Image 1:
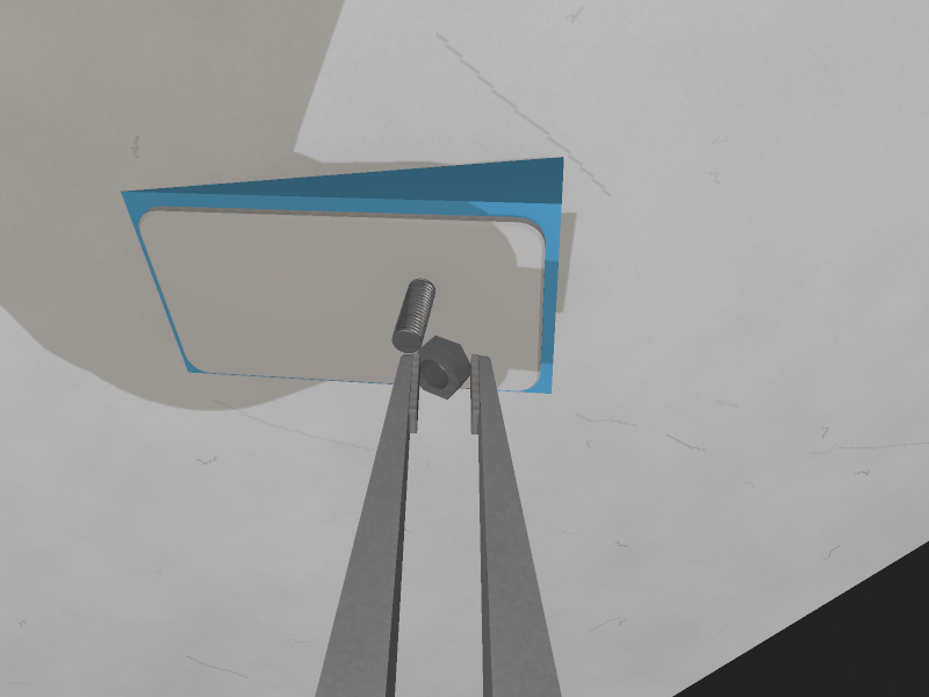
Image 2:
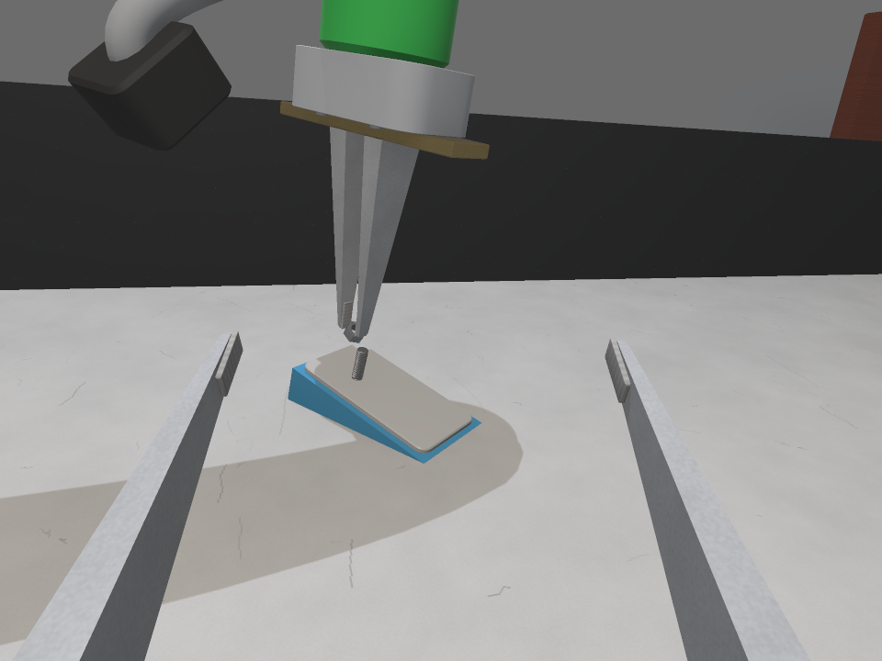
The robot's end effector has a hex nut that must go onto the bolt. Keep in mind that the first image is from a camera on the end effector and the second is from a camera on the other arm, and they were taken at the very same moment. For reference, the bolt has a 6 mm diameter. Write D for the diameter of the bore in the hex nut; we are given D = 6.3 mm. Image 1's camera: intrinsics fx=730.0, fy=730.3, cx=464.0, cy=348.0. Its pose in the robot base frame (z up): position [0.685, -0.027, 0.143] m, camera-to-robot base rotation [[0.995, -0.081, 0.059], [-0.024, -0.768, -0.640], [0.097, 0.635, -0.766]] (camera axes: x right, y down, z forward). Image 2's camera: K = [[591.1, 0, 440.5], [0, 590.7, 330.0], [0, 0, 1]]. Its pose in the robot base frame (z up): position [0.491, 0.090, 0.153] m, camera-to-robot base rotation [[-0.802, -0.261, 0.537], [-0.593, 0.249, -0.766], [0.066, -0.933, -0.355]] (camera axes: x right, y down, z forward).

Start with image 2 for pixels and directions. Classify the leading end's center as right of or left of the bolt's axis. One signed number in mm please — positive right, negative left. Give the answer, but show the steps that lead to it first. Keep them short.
Leading end at [352, 334], bolt at [363, 349]
Gap along the axis ≈ 4.0 mm
Pushed straight on, it lands at [351, 341]
Its miss has a component of 13.2 px left
Scale that way ≈ 1.96 px/mm
Offset = 13.2 / 1.96 = 6.7 mm
Final answer: -6.7
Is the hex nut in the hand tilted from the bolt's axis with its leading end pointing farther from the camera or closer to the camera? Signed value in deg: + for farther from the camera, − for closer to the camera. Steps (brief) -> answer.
Leading end at [352, 334]
10 mm back along its center line: [360, 324]
If it were straight, that would be at [356, 318]
The difference has a component of 3.0 px closer to the camera
At about 0.94 px/mm, that's 3.0 / 0.94 = 3.2 mm
Its back end leans asin(3.2 / 10) = 19° that way, so its leading end points farther from the camera
Final answer: 19
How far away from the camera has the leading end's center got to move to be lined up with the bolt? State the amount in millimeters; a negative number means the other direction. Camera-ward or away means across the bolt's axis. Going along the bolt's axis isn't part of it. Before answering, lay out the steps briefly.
Image 2: leading end at [352, 334], bolt at [363, 349]
Image 1: leading end at [449, 360], bolt at [406, 342]
Let g be the gap along the axis, d the offset away from image 2's camera, and s the offset to the right in image 2
s ≈ -6.7 mm
In image 2 it looks 6.4 mm out along the axis: 0.86 g + 0.52 d + 0.01 s = 6.4
In image 1 it looks 8.6 mm across the axis (right is positive): 0.82 d - 0.57 s = 8.6
Solving: g = 4.0 mm, d = 5.8 mm
Final answer: -5.8
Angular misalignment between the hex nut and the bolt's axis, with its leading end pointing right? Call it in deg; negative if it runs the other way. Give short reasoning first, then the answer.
Leading end at [352, 334]
10 mm back along its center line: [360, 324]
If it were straight, that would be at [356, 318]
The difference has a component of 5.9 px right
At about 1.99 px/mm, that's 5.9 / 1.99 = 3.0 mm
Its back end leans asin(3.0 / 10) = 17° that way, so its leading end points left
Final answer: -17
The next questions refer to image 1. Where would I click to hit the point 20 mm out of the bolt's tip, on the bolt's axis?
[384, 416]
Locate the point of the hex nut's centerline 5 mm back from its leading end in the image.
[434, 374]
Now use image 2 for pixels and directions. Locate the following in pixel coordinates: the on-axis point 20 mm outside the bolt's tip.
[370, 316]
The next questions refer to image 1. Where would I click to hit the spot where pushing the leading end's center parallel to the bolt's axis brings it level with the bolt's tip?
[452, 346]
